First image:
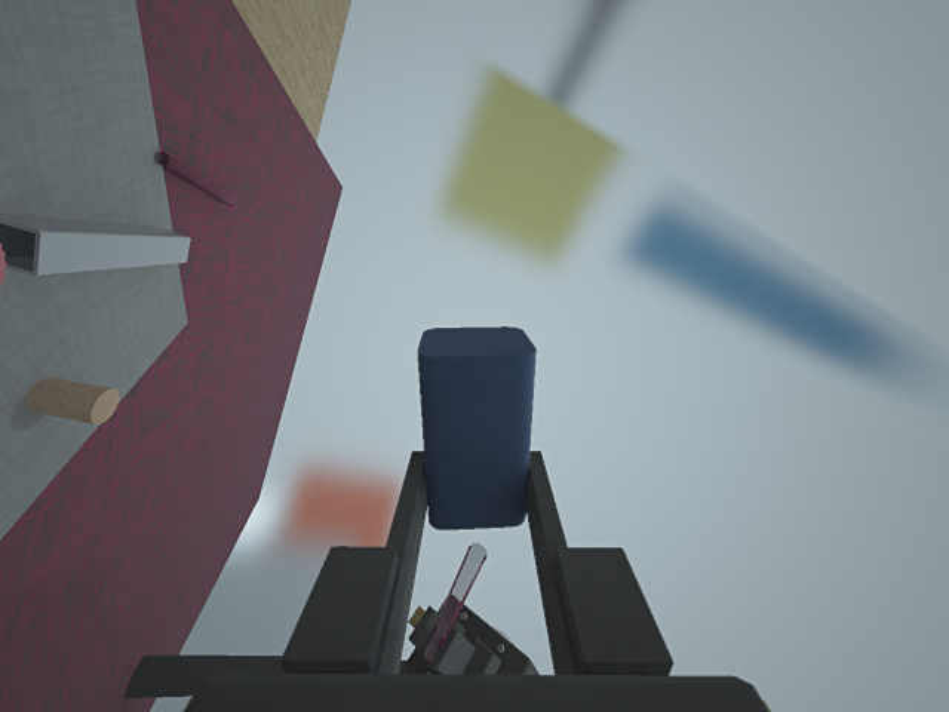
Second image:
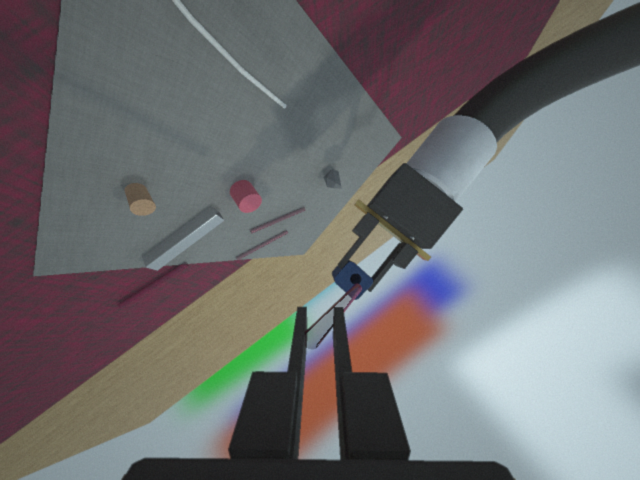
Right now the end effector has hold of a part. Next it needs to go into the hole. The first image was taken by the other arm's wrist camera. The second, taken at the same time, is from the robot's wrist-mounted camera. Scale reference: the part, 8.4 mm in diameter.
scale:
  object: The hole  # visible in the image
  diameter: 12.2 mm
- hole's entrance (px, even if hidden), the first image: [477, 503]
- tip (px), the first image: [477, 553]
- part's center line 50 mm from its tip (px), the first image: [453, 604]
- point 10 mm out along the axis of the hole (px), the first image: [477, 523]
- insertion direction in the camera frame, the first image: [0.00, -0.94, -0.35]
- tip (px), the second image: [357, 288]
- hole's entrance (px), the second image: [355, 279]
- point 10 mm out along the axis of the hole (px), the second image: [357, 280]
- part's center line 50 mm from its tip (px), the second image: [345, 301]
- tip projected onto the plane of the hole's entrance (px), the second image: [352, 282]
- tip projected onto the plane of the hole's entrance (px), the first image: [477, 492]

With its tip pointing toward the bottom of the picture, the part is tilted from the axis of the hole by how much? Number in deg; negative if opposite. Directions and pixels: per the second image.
-1

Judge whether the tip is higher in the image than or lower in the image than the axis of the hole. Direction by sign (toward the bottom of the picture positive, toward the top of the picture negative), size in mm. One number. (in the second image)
4.0

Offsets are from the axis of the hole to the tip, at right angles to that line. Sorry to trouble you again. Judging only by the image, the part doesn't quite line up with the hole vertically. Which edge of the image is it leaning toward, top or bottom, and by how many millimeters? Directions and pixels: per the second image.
Bottom, 4.0 mm

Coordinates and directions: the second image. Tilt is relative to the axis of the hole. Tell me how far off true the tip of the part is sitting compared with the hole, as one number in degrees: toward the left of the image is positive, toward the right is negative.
-19°

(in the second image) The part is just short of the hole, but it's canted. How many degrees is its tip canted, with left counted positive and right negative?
-19°

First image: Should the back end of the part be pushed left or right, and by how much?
Right, 14°

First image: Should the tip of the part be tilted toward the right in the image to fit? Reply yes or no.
no
